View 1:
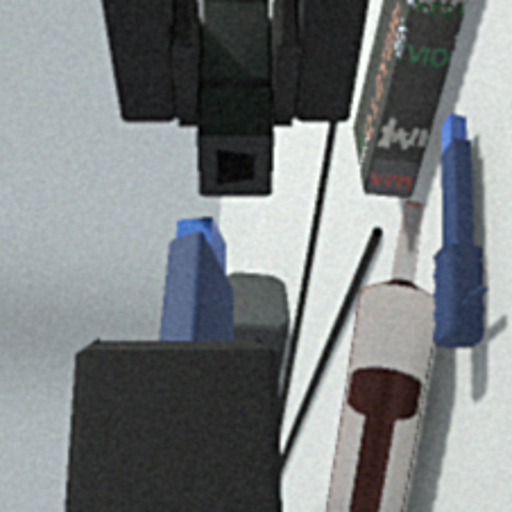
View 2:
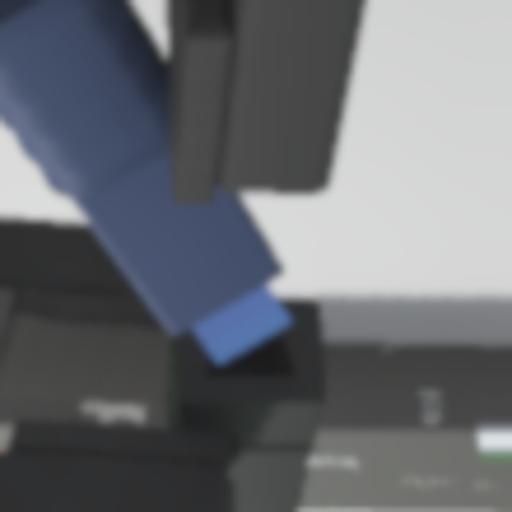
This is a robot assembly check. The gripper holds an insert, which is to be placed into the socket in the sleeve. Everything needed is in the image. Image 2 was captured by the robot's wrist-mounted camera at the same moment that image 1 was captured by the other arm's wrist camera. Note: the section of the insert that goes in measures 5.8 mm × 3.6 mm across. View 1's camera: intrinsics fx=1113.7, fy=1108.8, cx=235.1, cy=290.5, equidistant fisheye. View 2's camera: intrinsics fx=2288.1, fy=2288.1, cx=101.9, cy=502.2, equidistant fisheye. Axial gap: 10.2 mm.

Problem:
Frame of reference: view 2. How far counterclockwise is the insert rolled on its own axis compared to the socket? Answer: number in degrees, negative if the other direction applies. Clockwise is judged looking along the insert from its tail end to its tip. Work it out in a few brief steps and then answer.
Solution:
Across its tip, its midline runs from [209, 344] to [280, 304]
Matched to the socket, that would run from [206, 331] to [284, 317]
So it's rolled about 23° counterclockwise
Final answer: +23
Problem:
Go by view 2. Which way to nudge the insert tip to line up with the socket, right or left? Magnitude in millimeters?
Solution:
right, 0.6 mm
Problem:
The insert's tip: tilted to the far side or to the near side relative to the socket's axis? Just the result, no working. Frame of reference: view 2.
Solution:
far side
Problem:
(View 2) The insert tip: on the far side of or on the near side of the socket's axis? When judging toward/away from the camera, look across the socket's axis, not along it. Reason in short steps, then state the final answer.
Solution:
View 2: tip at [245, 324], socket at [250, 349]
View 1: tip at [204, 234], socket at [235, 167]
Let g be the gap along the axis, d the offset away from view 2's camera, and s the offset to the right in view 2
s ≈ -0.6 mm
In view 2 it looks 1.7 mm out along the axis: 0.47 g + 0.88 d = 1.7
In view 1 it looks 7.1 mm out along the axis: 0.78 g + 0.11 d + 0.62 s = 7.1
Solving: g = 10.1 mm, d = -3.4 mm
Final answer: near side
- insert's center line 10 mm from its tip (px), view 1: [200, 290]
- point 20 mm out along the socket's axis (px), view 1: [235, 320]
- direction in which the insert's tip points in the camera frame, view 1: [0.01, -0.59, 0.80]
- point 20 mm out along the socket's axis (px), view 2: [273, 209]
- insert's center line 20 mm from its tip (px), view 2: [150, 184]
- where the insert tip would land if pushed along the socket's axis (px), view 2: [234, 390]
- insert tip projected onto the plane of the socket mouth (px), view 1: [205, 160]
